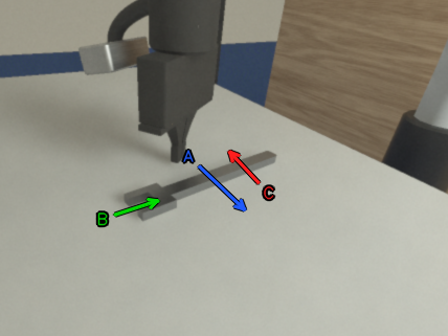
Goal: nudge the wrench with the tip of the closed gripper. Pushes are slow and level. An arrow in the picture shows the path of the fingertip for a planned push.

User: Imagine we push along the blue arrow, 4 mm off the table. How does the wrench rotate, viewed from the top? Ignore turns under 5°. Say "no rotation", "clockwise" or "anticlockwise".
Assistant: clockwise
